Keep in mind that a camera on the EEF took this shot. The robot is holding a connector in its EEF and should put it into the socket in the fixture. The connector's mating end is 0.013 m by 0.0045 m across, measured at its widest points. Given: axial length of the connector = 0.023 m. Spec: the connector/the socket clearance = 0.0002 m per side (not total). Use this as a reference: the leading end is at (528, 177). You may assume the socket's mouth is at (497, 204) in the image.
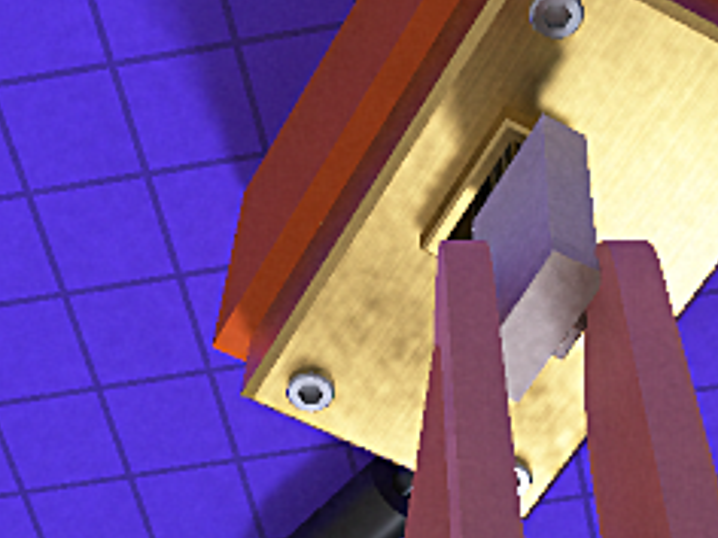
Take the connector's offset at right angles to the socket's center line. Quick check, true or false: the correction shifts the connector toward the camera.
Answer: False
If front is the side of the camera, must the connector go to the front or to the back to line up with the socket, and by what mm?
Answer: To the back, 4.0 mm.
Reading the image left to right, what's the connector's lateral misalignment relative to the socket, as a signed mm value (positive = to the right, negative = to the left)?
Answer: +3.0 mm
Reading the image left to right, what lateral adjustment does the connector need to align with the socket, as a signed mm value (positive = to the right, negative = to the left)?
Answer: -3.0 mm
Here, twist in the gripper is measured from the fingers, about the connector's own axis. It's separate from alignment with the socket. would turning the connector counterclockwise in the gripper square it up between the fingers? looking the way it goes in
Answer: yes
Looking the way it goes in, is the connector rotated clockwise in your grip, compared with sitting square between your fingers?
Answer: Yes
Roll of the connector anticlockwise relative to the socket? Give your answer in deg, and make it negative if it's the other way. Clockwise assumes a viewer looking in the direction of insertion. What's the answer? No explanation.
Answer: 1
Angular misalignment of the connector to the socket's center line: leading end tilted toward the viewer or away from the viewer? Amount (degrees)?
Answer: 2 degrees toward
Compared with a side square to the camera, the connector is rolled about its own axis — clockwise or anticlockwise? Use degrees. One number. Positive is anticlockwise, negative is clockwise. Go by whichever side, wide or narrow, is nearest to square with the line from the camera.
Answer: -32
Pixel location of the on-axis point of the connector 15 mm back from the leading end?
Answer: (532, 269)
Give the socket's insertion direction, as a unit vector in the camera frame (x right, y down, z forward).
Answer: [-0.01, -0.50, 0.87]
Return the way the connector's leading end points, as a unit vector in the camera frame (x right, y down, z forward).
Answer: [0.01, -0.52, 0.85]
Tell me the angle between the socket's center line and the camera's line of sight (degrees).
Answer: 31
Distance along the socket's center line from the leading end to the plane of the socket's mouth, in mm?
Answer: 2.2 mm
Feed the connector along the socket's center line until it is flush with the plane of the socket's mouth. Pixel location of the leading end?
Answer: (527, 165)
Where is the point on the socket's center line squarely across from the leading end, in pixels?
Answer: (498, 216)
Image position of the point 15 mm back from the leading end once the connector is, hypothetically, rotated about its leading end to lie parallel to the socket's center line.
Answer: (535, 265)
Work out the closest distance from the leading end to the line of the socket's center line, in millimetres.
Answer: 5.0
